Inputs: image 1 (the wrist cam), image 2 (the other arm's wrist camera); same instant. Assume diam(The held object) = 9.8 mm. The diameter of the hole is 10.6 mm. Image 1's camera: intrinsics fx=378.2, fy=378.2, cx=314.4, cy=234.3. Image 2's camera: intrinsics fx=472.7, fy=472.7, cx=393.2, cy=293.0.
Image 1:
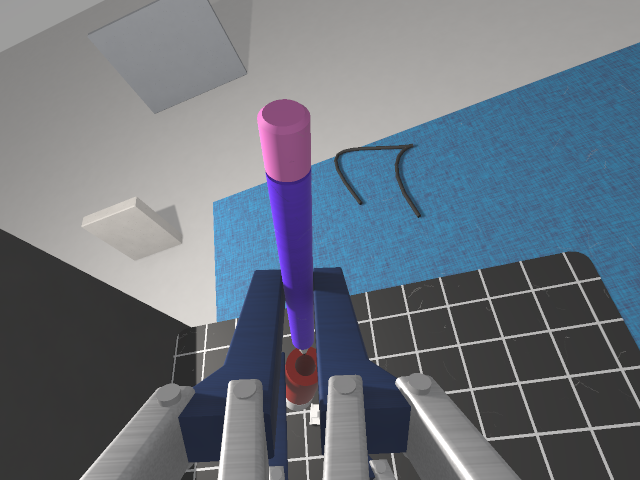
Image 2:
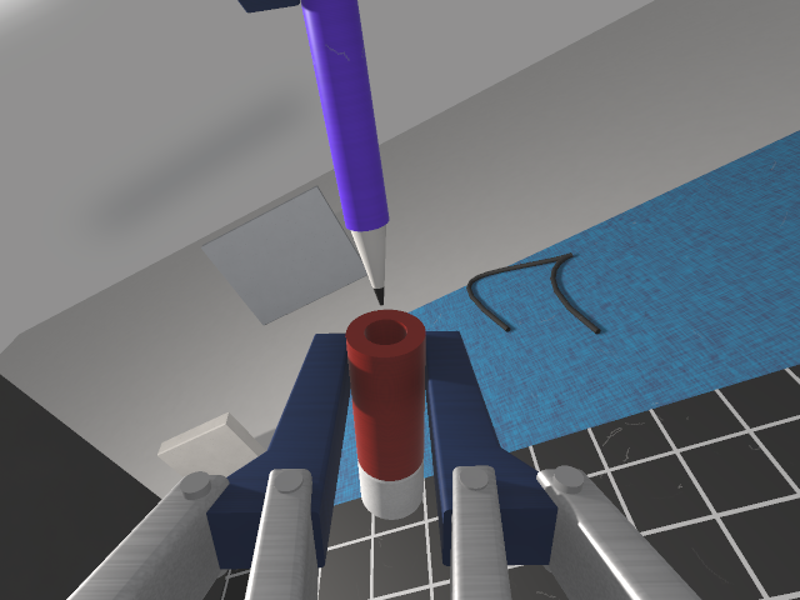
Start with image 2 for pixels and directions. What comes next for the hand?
Tilt the held object's back end 6.1° right, pivoting on its leading end. Move the held object 1 mm right and 4 mm towards the camera. Then slide it straight in.
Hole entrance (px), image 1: [305, 365]
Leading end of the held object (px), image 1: [304, 354]
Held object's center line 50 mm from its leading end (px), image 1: [300, 313]
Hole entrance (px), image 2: [385, 331]
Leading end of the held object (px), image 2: [381, 304]
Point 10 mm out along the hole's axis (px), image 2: [384, 297]
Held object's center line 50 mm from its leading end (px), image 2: [344, 87]
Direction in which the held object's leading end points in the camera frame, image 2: [0.13, 0.84, 0.53]
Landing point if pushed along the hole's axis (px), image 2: [382, 322]
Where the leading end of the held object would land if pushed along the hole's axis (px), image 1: [303, 357]
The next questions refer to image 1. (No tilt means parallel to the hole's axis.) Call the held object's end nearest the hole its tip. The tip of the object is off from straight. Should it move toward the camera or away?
toward
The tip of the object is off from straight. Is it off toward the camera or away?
away
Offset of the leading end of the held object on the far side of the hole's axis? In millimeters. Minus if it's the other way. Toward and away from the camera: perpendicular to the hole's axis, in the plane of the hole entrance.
3
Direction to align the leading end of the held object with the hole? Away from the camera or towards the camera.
Towards
